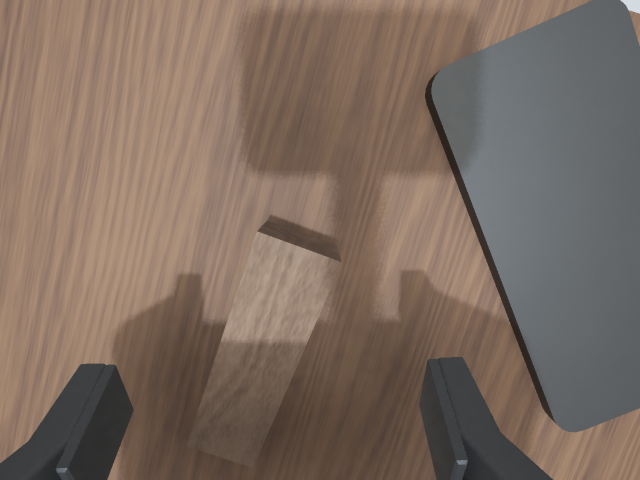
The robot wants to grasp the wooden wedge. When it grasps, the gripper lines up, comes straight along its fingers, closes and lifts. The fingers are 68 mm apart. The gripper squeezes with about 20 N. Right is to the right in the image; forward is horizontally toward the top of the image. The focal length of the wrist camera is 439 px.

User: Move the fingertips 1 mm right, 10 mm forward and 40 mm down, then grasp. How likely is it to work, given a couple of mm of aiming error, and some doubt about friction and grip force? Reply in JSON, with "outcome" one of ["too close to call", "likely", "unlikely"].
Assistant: {"outcome": "unlikely"}

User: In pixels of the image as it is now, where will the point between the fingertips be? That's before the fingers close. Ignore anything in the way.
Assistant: [288, 293]

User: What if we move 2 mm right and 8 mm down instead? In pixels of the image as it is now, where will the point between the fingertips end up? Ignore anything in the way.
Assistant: [283, 369]

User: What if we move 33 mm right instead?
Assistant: [419, 383]
